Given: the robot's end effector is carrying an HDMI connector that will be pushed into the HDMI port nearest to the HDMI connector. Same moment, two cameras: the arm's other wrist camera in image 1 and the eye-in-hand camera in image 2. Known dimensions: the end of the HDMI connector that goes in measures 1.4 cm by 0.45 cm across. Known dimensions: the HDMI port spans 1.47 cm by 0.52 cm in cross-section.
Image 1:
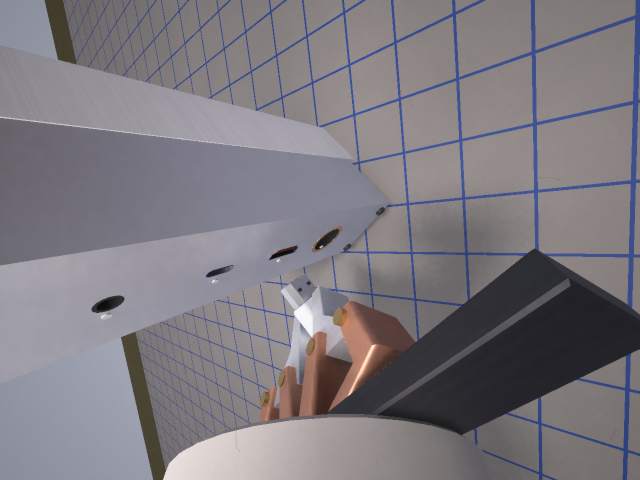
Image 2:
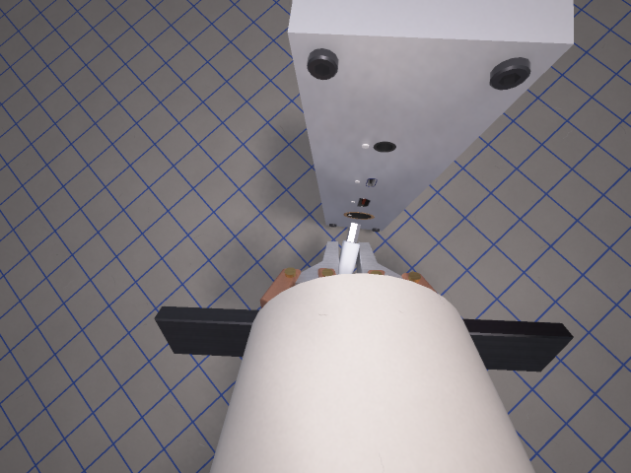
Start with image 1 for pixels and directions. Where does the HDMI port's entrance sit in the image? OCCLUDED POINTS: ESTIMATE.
[284, 251]

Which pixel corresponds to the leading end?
[294, 280]

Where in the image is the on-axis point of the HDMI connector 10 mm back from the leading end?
[310, 301]

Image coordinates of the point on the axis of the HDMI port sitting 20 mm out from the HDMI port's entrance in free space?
[314, 292]

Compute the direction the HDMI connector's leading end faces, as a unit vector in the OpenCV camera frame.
[-0.63, -0.77, 0.11]

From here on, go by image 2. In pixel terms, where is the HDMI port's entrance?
[363, 202]

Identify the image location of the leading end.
[355, 223]

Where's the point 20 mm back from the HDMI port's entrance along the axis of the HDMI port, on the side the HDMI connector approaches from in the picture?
[359, 242]

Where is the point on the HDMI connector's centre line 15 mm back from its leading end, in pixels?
[348, 253]

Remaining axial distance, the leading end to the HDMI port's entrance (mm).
11.5 mm

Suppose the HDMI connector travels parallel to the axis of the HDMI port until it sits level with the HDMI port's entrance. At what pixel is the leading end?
[357, 201]

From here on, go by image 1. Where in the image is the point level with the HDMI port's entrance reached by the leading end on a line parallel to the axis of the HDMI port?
[277, 257]

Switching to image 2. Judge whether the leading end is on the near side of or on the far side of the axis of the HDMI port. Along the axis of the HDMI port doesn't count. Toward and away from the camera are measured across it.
Near side

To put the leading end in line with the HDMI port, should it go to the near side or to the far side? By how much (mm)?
2.2 mm to the far side

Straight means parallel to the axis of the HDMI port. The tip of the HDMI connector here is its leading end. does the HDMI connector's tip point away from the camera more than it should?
no

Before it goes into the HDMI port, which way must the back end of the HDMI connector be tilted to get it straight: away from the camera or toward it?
The back end must be tilted 8° toward the camera.

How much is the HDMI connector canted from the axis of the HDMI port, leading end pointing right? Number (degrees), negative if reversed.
7

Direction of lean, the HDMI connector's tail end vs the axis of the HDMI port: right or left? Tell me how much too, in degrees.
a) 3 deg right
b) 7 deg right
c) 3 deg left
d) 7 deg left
d

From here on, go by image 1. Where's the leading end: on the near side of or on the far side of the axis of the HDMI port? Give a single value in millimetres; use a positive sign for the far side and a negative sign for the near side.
0.7
